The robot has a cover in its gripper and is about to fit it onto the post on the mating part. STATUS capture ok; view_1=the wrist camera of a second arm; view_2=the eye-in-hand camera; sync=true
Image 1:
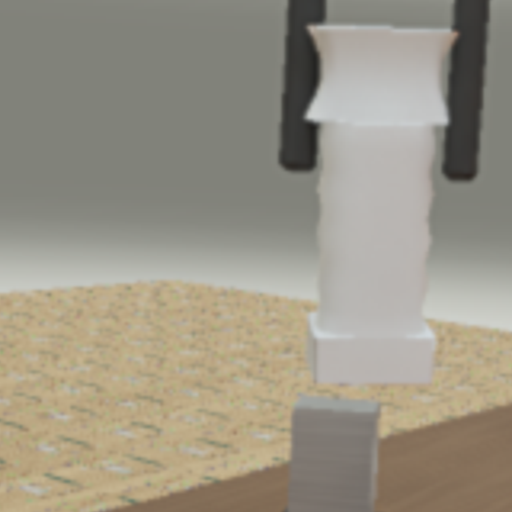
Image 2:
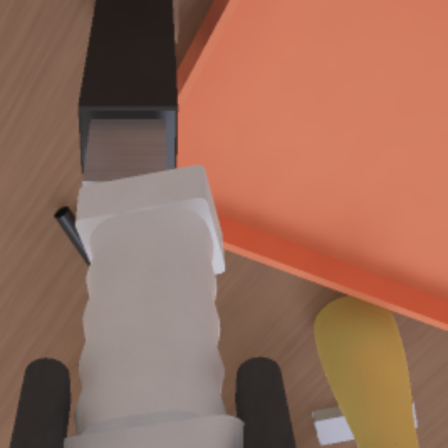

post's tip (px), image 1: (337, 403)
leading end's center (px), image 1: (367, 370)
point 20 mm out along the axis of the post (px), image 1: (343, 294)
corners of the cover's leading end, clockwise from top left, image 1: (305, 356), (417, 357), (433, 384), (313, 384)
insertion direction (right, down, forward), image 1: [-0.06, 0.98, 0.19]
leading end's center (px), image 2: (152, 212)
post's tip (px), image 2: (125, 206)
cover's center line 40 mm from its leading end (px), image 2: (151, 414)
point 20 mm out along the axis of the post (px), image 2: (121, 279)
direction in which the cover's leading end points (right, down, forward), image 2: [-0.02, -0.62, 0.79]
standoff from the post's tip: 6.0 mm
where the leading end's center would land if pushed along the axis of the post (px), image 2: (152, 192)
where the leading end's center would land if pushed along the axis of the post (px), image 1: (365, 402)
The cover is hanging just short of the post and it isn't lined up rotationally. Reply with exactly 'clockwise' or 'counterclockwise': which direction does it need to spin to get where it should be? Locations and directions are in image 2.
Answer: clockwise
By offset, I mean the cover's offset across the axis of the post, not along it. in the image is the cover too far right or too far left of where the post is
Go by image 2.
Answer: too far right
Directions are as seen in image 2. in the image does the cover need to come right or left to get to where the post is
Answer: left
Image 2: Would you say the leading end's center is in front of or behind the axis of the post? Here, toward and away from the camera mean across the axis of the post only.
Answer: in front
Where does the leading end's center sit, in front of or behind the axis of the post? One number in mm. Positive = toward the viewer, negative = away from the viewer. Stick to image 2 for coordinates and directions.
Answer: 3.1
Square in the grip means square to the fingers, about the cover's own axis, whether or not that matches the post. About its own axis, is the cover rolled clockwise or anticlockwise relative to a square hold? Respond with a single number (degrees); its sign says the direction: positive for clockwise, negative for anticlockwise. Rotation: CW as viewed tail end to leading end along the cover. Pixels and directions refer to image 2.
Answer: -14
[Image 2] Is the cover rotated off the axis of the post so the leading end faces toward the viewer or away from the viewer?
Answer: toward
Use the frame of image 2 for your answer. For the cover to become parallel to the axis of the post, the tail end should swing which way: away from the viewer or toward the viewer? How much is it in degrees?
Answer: toward, 6 degrees
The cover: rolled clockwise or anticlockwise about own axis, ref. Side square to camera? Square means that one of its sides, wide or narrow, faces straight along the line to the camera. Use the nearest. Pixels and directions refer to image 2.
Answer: anticlockwise
